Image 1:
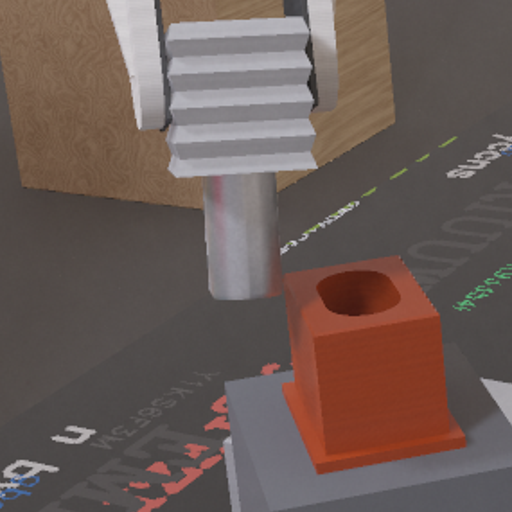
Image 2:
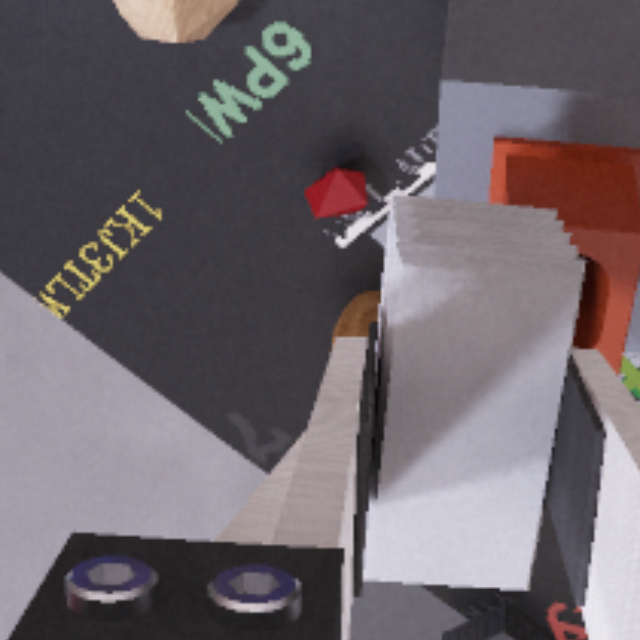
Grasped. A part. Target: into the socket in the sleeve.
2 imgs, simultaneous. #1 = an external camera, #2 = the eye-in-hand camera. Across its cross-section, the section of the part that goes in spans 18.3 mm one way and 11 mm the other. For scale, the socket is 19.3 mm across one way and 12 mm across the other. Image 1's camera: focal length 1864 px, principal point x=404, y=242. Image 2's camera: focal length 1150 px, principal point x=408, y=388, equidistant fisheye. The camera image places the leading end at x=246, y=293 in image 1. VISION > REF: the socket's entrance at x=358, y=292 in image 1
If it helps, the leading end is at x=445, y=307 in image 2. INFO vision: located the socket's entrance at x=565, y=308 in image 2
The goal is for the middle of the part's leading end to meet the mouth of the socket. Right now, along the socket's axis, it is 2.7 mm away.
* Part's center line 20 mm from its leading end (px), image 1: x=237, y=166
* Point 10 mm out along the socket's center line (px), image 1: x=352, y=233
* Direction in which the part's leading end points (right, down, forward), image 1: [0.06, 1.00, 0.08]
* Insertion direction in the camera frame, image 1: [0.08, 0.93, 0.35]
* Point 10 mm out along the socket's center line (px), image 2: x=568, y=350
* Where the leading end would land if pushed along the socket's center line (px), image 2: x=445, y=296
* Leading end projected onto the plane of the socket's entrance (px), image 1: x=248, y=309
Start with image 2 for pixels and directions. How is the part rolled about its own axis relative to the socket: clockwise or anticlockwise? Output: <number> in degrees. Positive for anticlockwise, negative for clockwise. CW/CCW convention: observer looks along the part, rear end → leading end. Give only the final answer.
-3
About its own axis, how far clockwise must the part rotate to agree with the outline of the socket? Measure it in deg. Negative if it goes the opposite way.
-3
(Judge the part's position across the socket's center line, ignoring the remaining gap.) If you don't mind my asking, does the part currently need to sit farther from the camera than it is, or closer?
farther
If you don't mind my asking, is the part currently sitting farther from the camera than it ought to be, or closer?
closer
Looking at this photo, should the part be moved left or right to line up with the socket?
It should be moved right.
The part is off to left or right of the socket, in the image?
Left
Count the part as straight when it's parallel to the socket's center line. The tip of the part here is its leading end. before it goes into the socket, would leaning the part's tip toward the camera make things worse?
no
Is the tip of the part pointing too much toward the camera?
No
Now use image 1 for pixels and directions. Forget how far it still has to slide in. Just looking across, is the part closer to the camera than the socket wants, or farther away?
closer
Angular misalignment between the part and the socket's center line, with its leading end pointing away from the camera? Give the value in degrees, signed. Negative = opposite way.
-16
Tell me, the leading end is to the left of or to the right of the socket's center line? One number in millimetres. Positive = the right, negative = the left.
-17.5
